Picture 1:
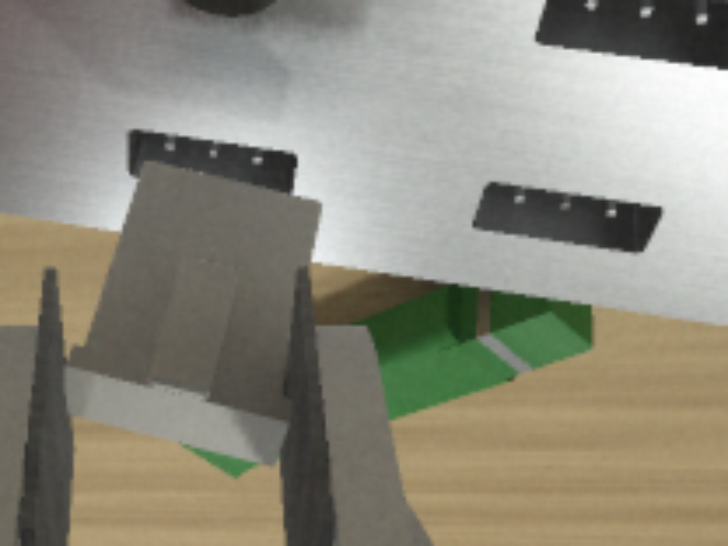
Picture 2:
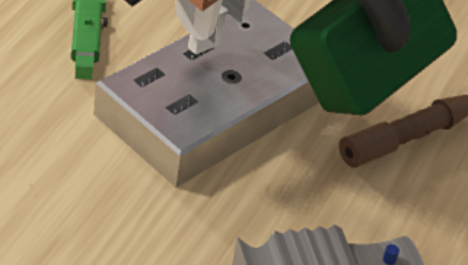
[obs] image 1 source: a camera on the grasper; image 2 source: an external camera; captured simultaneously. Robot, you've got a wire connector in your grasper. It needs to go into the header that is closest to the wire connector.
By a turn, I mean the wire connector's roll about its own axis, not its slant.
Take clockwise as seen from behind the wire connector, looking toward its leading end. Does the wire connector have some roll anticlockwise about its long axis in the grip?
No

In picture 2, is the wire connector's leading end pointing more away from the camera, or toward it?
Away

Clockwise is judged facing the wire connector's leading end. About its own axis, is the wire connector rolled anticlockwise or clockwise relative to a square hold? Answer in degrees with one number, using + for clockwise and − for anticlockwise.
-6
